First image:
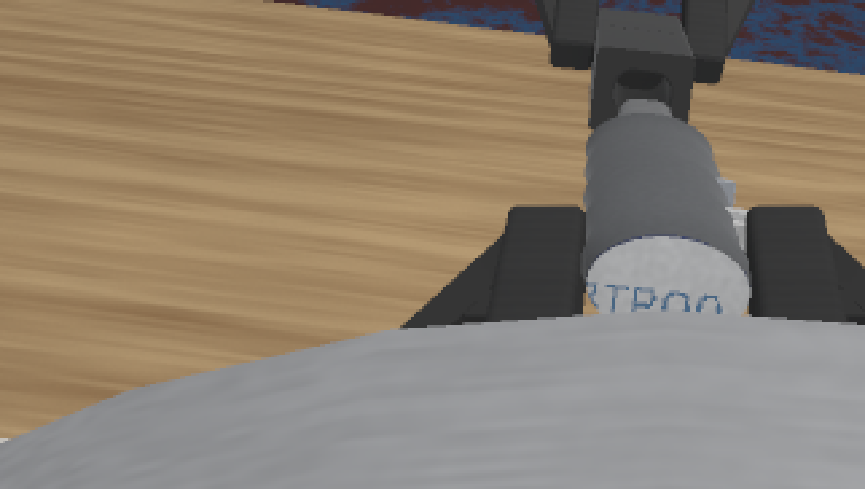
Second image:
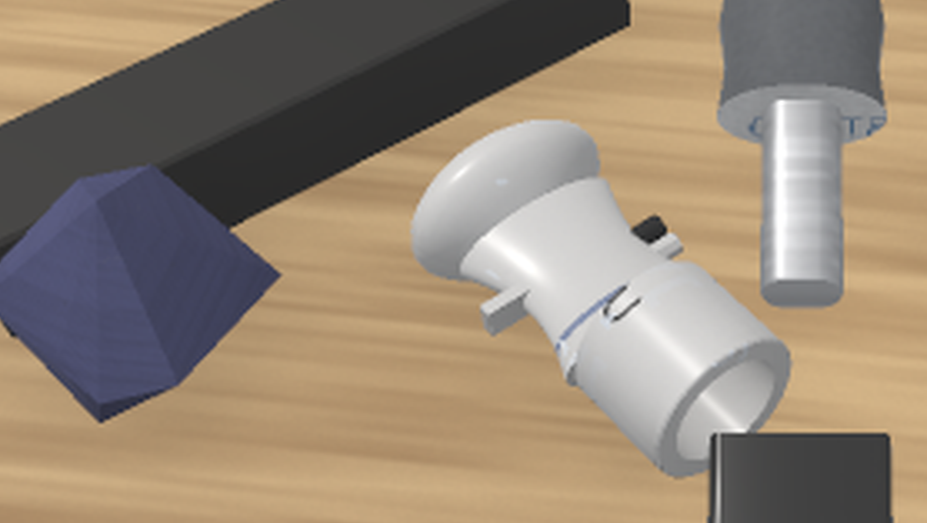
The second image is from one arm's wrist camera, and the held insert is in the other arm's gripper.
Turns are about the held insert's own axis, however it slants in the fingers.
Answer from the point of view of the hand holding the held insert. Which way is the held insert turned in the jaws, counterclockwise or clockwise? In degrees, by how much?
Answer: Clockwise, 7 degrees

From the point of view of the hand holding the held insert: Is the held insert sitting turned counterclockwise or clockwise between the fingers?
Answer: Clockwise
